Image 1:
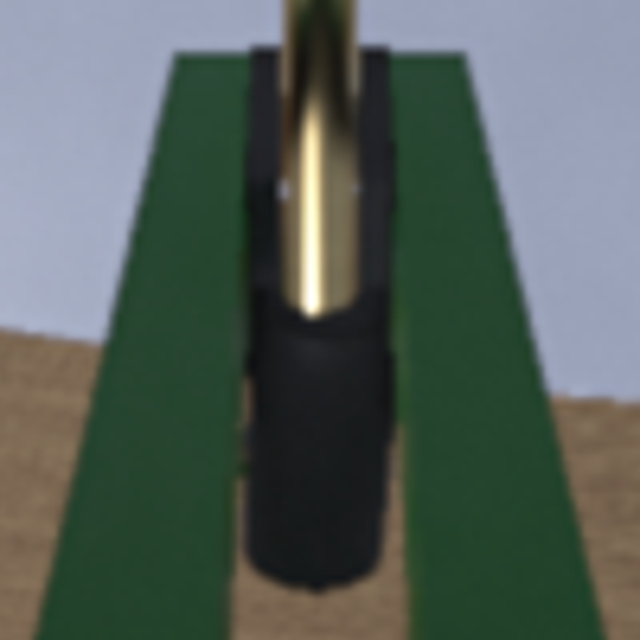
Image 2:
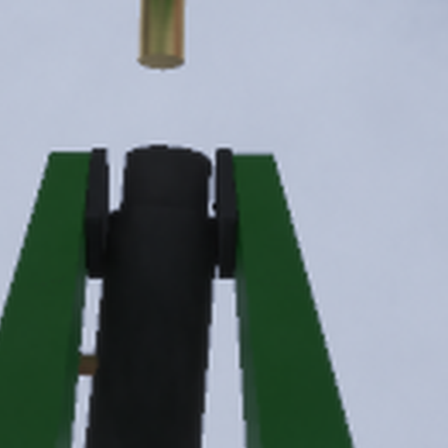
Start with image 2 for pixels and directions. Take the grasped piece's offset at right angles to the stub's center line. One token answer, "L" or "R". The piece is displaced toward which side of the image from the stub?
R

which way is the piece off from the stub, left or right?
right

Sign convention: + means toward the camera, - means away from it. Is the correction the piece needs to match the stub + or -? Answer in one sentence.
The correction is +.

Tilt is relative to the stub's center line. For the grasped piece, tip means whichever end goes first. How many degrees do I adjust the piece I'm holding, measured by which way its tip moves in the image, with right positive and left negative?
-3°

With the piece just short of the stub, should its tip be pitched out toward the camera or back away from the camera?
Out toward the camera
